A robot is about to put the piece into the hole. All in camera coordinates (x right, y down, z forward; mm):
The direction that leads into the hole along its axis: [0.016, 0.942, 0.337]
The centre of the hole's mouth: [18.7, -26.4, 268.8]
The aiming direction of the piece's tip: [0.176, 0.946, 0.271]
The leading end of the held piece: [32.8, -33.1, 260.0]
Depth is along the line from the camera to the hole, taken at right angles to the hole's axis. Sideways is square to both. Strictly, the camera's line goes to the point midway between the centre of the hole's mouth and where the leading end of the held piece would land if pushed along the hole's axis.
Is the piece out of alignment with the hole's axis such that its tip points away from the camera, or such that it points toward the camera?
toward
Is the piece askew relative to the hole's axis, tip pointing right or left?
right
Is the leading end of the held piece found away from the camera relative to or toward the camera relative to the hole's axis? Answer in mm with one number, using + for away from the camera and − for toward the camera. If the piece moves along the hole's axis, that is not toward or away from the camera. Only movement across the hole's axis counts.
-5
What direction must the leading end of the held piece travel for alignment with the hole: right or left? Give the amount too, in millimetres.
left, 15 mm
